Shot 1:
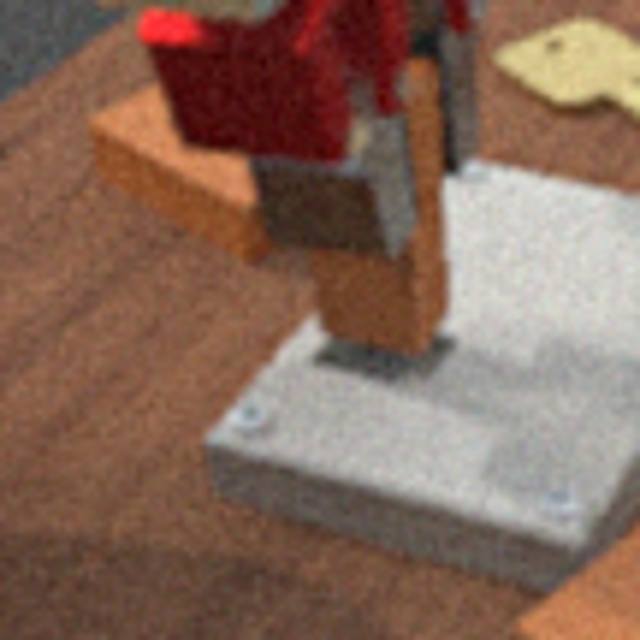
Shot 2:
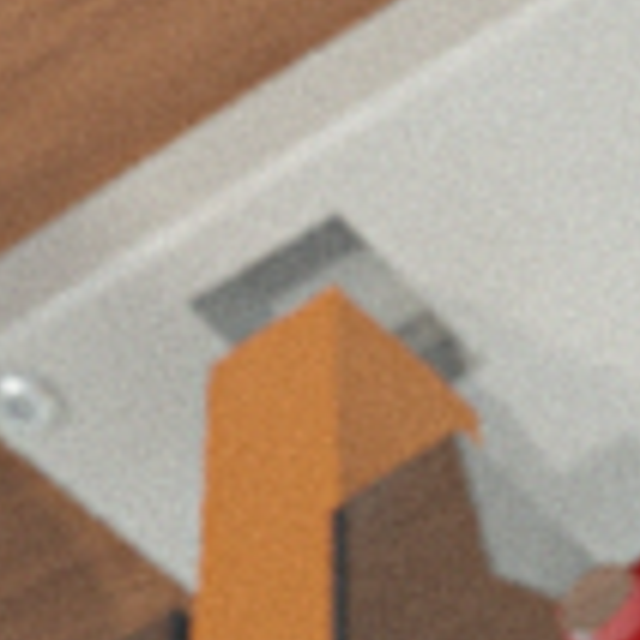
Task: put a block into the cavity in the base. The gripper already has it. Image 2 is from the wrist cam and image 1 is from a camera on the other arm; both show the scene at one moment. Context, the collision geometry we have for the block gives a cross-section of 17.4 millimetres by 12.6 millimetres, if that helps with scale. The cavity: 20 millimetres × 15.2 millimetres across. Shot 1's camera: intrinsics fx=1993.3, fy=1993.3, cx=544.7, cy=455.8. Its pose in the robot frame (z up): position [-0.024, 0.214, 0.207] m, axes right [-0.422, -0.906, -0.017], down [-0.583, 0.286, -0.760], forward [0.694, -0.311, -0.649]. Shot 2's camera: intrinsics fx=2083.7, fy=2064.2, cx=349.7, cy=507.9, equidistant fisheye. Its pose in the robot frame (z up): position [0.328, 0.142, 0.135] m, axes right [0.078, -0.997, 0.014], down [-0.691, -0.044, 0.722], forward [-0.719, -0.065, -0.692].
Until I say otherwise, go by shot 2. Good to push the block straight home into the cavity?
Not yet. Twist the block 3° clockwise, as seen from its rear end. Then guide it straight in.
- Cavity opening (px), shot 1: (384,350)
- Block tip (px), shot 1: (386,324)
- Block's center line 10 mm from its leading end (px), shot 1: (381,272)
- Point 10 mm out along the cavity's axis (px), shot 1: (379,300)
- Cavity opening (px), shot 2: (338,334)
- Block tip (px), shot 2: (345,386)
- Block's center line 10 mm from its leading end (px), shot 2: (346,477)
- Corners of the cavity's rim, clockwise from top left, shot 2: (183,303), (338,209), (489,364), (338,446)
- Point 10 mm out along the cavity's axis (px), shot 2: (339,421)
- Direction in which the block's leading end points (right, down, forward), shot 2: [-0.01, -0.72, 0.69]
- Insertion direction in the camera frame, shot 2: [-0.01, -0.72, 0.69]
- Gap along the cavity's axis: 5.5 mm
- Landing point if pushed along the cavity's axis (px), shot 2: (344,339)
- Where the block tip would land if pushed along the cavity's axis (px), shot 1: (388,351)
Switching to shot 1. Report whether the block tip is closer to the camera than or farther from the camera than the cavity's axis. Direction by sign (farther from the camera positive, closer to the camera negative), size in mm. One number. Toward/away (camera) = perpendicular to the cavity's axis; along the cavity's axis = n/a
-0.3
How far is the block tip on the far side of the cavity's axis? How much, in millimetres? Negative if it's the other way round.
-0.3
